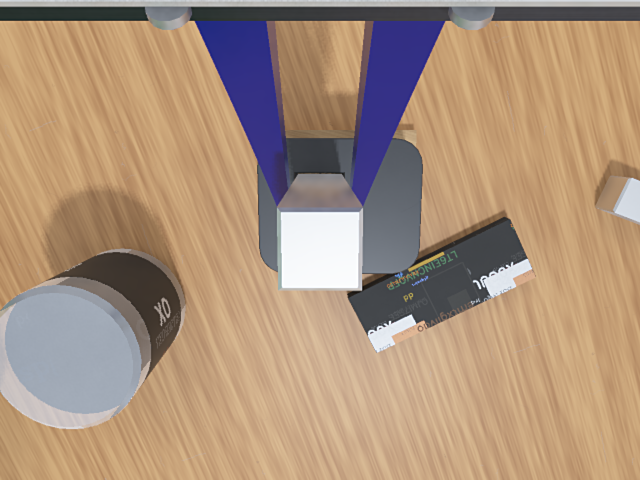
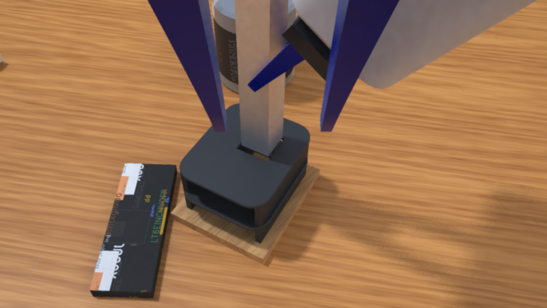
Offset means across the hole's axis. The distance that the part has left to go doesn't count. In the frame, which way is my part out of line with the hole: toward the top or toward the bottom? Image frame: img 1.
top
